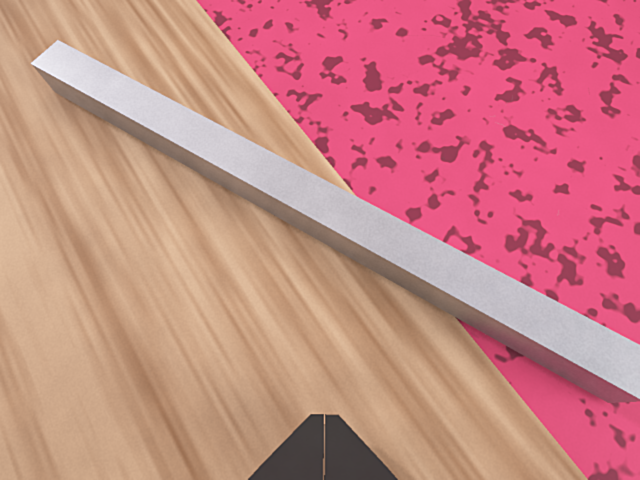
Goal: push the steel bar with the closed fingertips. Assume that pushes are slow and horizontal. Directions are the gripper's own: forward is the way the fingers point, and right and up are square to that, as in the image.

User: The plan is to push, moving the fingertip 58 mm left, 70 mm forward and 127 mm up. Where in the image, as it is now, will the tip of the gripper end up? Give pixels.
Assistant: (202, 79)

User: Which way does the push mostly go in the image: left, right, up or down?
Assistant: up

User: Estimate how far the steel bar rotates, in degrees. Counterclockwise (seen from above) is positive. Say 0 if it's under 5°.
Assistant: -14
